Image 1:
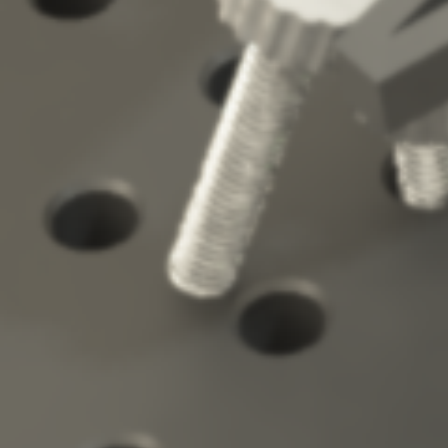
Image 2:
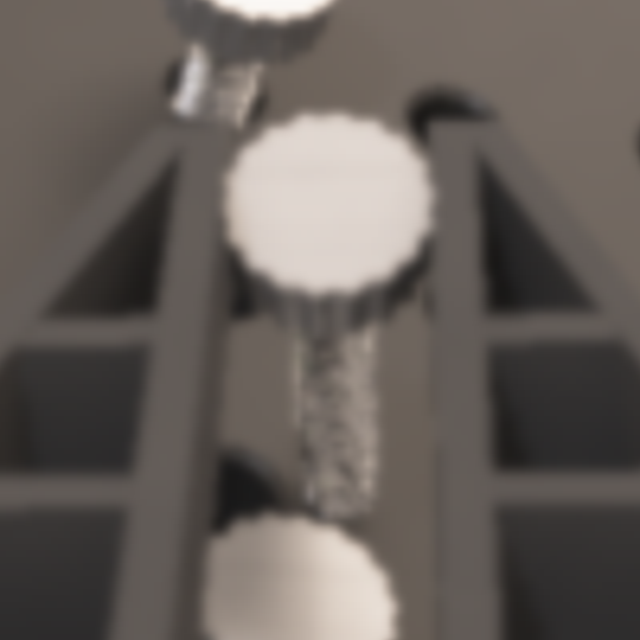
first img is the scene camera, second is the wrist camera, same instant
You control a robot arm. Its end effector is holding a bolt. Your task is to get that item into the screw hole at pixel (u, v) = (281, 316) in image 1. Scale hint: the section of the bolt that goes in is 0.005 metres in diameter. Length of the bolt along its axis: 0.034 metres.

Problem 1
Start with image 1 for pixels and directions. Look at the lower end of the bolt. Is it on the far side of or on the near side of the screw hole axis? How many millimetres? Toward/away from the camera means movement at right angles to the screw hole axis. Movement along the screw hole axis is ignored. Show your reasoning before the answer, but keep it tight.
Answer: Image 1: tip at (200, 272), screw hole at (281, 316)
Image 2: tip at (341, 488), screw hole at (231, 492)
Let g be the gap along the axis, d the offset away from image 1's camera, and s the offset to the right in image 1
s ≈ -5.5 mm
In image 1 it looks 3.9 mm out along the axis: 0.67 g + 0.74 d + 0.01 s = 3.9
In image 2 it looks 2.6 mm out along the axis: 0.64 g - 0.36 d - 0.68 s = 2.6
Solving: g = 0.8 mm, d = 4.6 mm
Answer: 4.6 mm to the far side
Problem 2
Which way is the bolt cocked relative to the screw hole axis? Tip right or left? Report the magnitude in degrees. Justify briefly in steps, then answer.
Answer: Tip at (200, 272)
20 mm back along its center line: (268, 94)
If it were straight, that would be at (178, 79)
The difference has a component of 88.4 px right
At about 14.43 px/mm, that's 88.4 / 14.43 = 6.1 mm
Its back end leans asin(6.1 / 20) = 18° that way, so its tip points left
Answer: 18° left
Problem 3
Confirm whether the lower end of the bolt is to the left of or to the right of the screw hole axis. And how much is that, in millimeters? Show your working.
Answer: Tip at (200, 272), screw hole at (281, 316)
Gap along the axis ≈ 0.9 mm
Pushed straight in, it lands at (201, 280)
Its miss has a component of 75.3 px left
Scale that way ≈ 13.76 px/mm
Offset = 75.3 / 13.76 = 5.5 mm
Answer: 5.5 mm left
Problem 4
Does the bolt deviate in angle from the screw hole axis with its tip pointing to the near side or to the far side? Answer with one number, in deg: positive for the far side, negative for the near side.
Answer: 5
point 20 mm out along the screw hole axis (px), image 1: (262, 124)
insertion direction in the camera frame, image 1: [-0.04, 0.74, 0.67]
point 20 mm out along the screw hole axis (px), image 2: (305, 290)
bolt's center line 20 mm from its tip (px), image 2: (334, 329)
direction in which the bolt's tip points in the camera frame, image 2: [0.01, 0.63, 0.78]
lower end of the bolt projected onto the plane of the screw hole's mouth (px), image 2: (338, 496)
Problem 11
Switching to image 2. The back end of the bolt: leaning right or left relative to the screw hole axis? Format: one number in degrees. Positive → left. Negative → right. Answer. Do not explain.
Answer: 12
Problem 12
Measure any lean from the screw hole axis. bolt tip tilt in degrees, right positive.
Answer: 12
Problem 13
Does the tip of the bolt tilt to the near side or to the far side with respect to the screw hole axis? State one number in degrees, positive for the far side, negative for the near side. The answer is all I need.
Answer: 14
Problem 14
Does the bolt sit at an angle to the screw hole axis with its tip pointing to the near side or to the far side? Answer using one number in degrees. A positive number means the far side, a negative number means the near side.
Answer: 14
